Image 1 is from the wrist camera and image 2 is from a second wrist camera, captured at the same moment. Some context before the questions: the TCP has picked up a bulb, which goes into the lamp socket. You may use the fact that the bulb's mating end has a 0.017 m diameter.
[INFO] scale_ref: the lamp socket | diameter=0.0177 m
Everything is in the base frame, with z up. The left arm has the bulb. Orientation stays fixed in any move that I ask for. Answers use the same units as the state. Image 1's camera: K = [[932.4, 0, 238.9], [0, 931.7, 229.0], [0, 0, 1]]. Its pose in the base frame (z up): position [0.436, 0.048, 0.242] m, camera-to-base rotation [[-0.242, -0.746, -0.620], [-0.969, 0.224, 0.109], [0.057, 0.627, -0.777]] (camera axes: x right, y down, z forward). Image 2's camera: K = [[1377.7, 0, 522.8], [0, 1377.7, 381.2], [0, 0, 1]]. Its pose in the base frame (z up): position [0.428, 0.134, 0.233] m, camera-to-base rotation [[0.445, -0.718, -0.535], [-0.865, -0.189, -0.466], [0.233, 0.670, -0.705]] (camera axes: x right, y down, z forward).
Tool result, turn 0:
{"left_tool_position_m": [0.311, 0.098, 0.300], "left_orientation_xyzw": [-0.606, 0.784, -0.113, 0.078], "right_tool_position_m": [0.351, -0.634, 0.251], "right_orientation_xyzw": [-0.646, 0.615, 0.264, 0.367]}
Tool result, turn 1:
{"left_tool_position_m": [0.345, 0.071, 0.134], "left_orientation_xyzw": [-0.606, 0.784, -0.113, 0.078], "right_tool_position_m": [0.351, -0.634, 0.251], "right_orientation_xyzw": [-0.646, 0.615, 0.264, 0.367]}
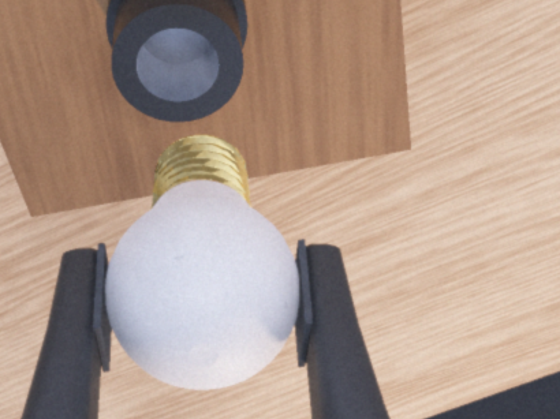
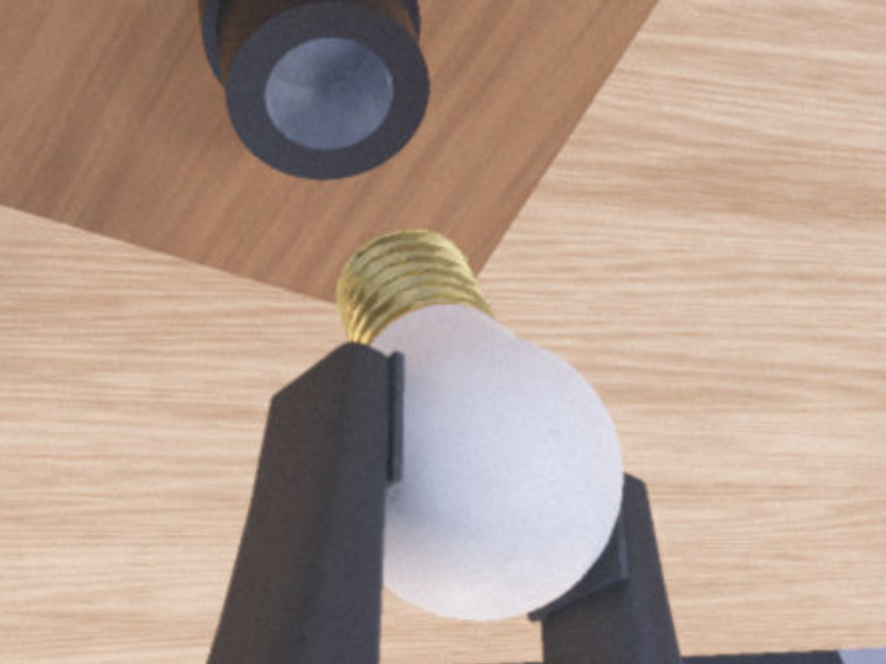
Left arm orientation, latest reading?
[-0.606, 0.784, -0.113, 0.078]

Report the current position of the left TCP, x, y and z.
[0.345, 0.071, 0.134]

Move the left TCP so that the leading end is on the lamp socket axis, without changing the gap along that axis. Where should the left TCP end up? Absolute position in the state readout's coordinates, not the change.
[0.346, 0.075, 0.134]

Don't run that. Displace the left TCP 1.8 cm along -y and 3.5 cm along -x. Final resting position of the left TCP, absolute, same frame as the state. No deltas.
[0.310, 0.053, 0.134]
